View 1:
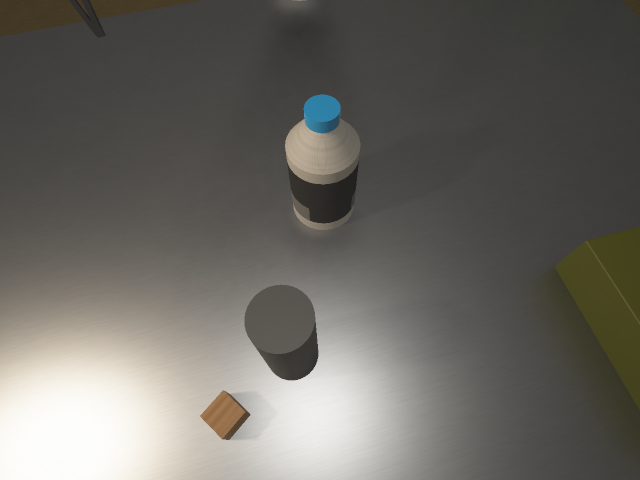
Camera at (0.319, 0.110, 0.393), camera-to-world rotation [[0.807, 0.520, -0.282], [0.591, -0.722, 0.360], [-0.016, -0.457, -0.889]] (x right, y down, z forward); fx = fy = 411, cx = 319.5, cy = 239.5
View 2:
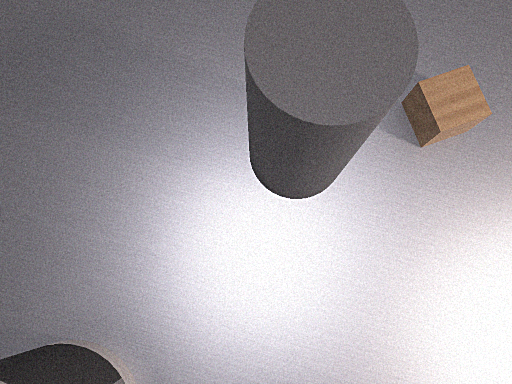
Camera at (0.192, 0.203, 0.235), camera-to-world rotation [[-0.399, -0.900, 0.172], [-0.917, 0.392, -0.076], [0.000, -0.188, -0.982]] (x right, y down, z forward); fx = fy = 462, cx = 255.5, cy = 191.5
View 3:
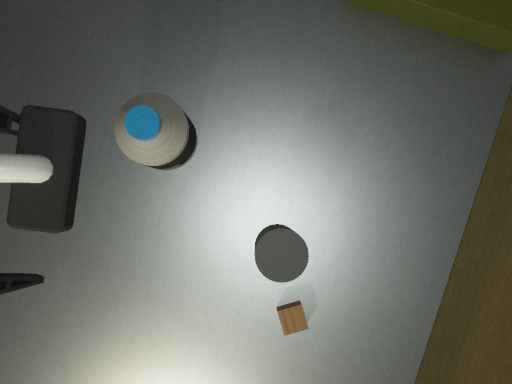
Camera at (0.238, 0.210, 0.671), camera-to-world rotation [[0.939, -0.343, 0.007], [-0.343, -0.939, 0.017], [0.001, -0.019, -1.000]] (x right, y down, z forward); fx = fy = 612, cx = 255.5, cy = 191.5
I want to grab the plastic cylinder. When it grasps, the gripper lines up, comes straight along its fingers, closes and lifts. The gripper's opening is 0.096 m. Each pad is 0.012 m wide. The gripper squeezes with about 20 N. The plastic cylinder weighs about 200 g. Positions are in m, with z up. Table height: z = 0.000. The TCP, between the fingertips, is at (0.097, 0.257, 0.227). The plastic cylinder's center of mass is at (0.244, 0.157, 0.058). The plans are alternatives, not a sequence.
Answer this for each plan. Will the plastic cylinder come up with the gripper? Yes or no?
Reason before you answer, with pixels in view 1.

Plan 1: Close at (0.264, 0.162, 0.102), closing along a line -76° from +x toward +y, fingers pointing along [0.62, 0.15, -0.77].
Open fingertips: (278, 399) and (332, 275)
Their height above the table: 0.102 m
Way in: clear.
The fingers overlap it by 0.023 m from their tips.
Width at the pads: 0.048 m
Once gripped, the pads press on it head-on.
Weight: about 200 g
Center of mass: (287, 338)
The pads can hold that.
Answer: Yes

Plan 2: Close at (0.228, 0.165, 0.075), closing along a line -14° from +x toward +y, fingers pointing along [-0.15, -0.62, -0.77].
Open fingertips: (240, 270) and (313, 359)
Their height above the table: 0.075 m
Way in: clear.
The fingers overlap it by 0.039 m from their tips.
Width at the pads: 0.050 m
Once gripped, the pads press on it about 15° from head-on.
Weight: about 200 g
Center of mass: (287, 338)
The pads can hold that.
Answer: Yes
